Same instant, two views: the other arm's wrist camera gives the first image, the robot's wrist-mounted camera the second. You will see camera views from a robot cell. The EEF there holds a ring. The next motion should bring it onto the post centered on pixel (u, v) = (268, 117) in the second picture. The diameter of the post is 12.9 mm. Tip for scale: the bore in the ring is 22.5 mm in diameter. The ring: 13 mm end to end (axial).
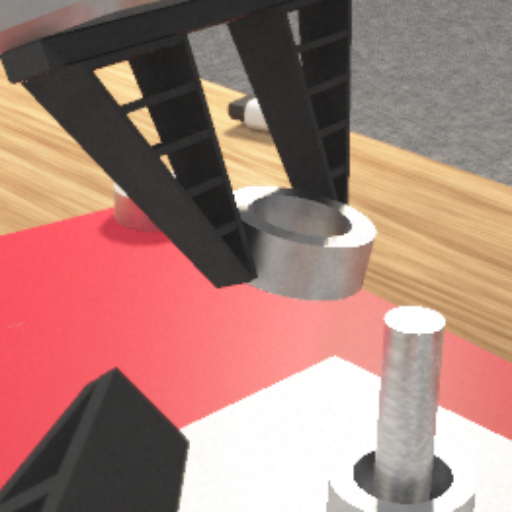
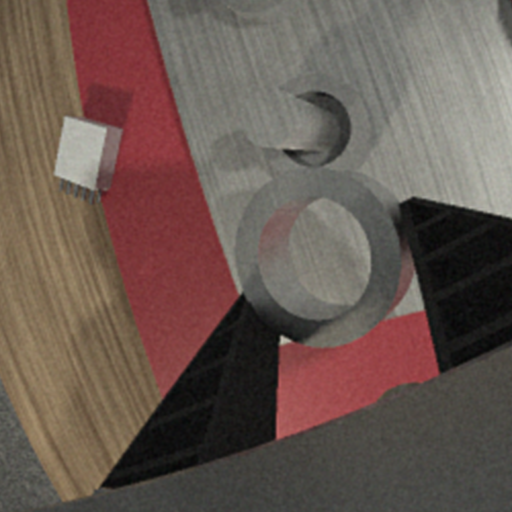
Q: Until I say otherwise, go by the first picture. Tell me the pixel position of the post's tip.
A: (414, 319)
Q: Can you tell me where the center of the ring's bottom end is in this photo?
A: (289, 268)
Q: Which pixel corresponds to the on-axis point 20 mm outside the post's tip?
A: (421, 232)
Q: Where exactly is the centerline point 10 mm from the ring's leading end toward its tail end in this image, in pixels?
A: (299, 226)
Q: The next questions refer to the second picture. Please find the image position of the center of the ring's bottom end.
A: (337, 250)
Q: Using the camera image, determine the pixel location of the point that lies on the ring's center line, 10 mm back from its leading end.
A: (317, 257)
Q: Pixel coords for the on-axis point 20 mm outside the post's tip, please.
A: (228, 108)
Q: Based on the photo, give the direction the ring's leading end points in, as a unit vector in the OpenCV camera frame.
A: [0.40, -0.12, 0.91]
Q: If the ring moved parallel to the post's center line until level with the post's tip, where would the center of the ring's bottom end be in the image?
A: (340, 248)
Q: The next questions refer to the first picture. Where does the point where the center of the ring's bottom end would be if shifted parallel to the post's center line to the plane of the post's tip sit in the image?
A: (289, 281)
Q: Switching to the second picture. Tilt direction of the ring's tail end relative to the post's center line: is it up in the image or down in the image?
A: Up
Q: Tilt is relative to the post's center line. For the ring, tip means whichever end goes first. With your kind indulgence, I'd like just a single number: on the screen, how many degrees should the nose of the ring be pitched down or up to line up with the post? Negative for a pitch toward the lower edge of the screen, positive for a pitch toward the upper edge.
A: +5°
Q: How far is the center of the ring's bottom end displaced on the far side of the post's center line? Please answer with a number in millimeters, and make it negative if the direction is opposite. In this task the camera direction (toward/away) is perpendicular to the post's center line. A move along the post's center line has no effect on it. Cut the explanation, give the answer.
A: -11.1
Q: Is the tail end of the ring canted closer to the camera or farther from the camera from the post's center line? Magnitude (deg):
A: Farther, 10 deg
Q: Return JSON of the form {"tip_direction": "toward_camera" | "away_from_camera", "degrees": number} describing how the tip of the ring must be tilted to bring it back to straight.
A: {"tip_direction": "away_from_camera", "degrees": 10}
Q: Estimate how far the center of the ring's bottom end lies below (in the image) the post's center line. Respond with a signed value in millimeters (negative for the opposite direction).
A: 29.8
